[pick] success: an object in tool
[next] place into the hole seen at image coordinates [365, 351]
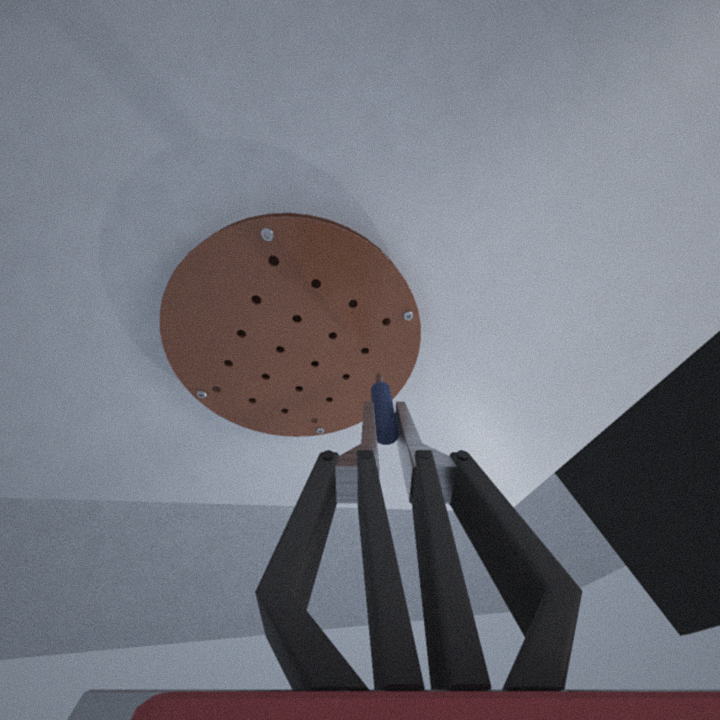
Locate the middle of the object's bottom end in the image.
(378, 372)
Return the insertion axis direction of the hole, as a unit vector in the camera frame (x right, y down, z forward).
[-0.12, -0.59, 0.80]
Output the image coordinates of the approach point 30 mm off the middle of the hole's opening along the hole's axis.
(372, 377)
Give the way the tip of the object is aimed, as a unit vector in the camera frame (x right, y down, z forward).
[0.00, -0.50, 0.87]
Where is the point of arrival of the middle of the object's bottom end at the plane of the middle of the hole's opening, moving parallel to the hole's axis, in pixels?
(374, 361)
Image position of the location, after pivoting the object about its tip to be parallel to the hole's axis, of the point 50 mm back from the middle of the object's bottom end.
(394, 426)
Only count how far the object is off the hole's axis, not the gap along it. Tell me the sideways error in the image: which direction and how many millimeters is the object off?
Right, 4.8 mm
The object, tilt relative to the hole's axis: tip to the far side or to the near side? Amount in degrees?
Far side, 8.4°
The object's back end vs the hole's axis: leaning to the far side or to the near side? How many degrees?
Near side, 8.4°
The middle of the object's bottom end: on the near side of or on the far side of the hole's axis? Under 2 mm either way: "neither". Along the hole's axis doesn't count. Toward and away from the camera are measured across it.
Far side
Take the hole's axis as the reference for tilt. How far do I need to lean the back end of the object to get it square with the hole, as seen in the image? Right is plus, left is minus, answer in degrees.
5.0°
